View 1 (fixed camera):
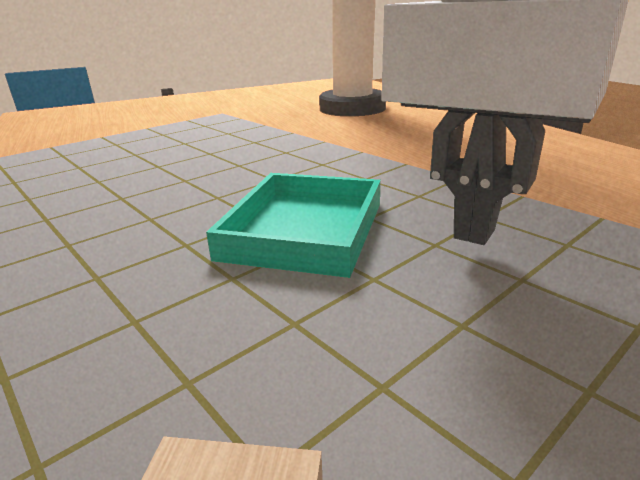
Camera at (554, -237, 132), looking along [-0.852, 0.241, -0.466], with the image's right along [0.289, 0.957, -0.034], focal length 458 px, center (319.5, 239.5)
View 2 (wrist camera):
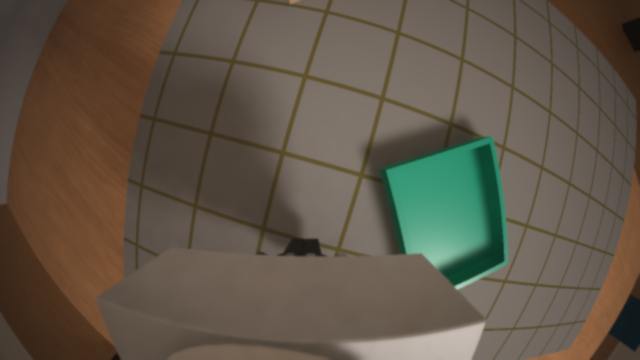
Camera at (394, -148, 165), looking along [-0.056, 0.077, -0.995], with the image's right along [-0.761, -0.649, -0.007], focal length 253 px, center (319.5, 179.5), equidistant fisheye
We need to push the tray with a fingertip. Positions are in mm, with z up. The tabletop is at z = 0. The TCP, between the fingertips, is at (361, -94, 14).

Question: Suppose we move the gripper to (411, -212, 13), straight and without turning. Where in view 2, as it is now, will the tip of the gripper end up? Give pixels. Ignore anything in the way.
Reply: (366, 62)

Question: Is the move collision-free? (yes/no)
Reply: yes
